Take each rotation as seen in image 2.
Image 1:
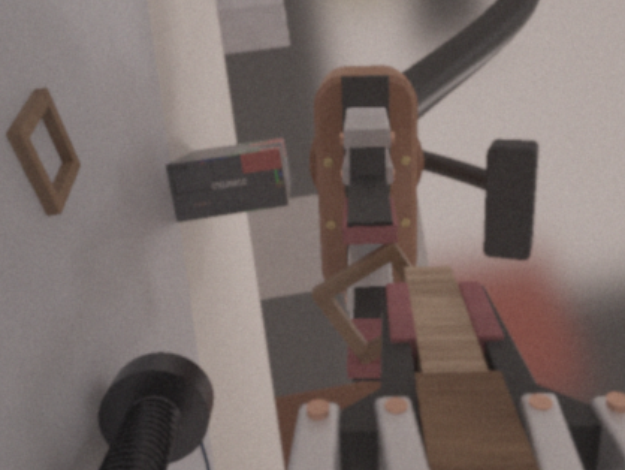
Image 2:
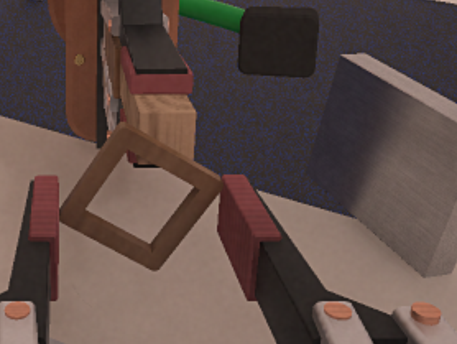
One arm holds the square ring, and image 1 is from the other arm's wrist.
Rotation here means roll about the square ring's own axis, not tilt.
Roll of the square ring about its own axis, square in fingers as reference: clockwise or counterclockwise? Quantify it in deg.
Clockwise, 32 deg
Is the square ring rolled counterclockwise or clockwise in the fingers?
Clockwise
